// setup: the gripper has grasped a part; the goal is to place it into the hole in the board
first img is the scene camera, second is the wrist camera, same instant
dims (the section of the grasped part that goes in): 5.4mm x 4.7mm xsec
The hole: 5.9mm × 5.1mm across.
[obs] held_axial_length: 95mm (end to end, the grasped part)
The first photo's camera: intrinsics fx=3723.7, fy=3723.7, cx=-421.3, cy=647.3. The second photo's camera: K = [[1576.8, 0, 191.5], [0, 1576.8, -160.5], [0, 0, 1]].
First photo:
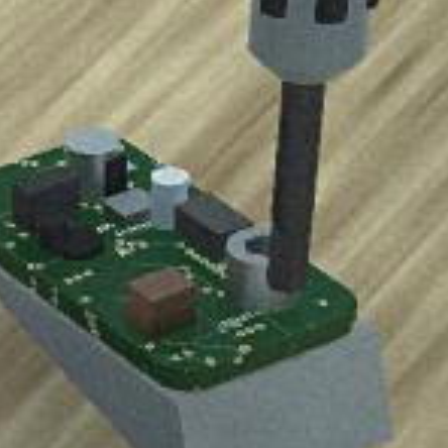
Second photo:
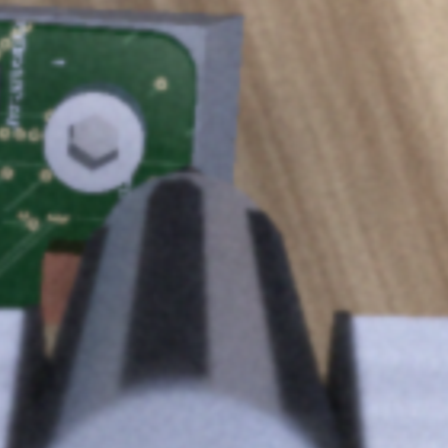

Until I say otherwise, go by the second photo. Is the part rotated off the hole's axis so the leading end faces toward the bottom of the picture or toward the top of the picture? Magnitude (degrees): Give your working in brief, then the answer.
Leading end at x=187, y=190
50 mm back along its center line: x=185, y=317
If it were straight, that would be at x=183, y=344
The difference has a component of 27.1 px toward the top of the picture
At about 14.33 px/mm, that's 27.1 / 14.33 = 1.9 mm
Its back end leans asin(1.9 / 50) = 2° that way, so its leading end points toward the bottom of the picture
Answer: Down, 2°
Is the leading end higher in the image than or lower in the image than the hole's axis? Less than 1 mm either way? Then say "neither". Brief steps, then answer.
Leading end at x=187, y=190, hole at x=93, y=142
Gap along the axis ≈ 0.2 mm
Pushed straight in, it lands at x=187, y=189
Its miss has a component of 47.0 px toward the bottom of the picture
Scale that way ≈ 9.84 px/mm
Offset = 47.0 / 9.84 = 4.8 mm
Answer: Lower
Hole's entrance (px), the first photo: x=264, y=245
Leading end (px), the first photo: x=285, y=284
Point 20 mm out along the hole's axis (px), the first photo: x=271, y=112
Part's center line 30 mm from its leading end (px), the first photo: x=304, y=77
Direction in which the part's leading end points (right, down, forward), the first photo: [0.03, 0.82, 0.58]
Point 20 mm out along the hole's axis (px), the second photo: x=78, y=184
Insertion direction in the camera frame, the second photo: [0.00, 0.01, 1.00]
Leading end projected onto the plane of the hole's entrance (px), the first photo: x=285, y=286
